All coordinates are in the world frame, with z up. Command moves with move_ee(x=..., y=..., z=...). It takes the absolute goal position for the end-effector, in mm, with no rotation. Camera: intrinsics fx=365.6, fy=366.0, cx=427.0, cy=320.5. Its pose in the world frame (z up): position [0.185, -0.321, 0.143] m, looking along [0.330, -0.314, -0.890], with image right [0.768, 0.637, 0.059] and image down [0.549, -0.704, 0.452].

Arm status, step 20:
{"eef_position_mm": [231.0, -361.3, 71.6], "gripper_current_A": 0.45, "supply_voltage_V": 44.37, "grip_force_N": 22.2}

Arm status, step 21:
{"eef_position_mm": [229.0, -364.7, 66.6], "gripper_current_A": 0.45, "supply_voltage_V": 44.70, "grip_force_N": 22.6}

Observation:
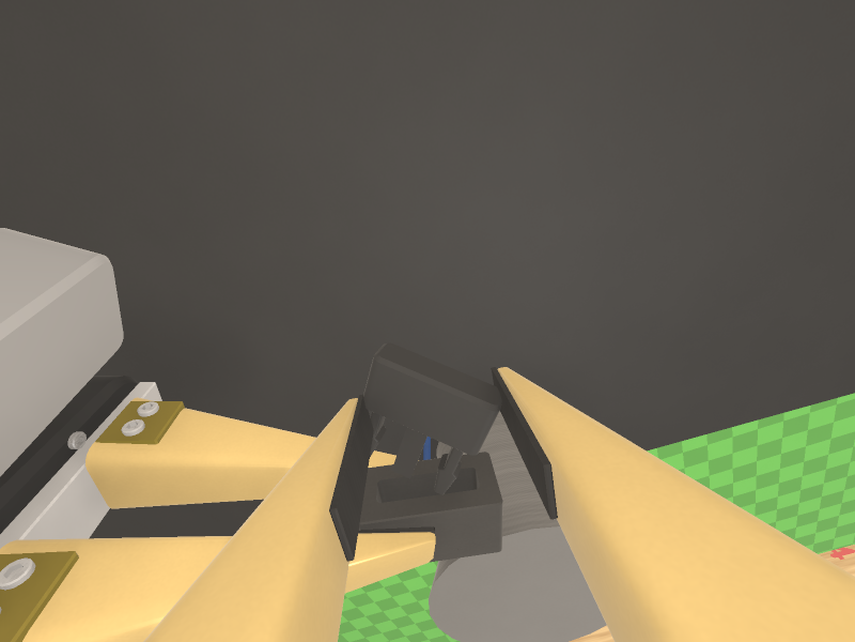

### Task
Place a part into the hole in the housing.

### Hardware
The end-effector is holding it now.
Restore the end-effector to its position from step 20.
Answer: move_ee(x=231.0, y=-361.3, z=71.6)
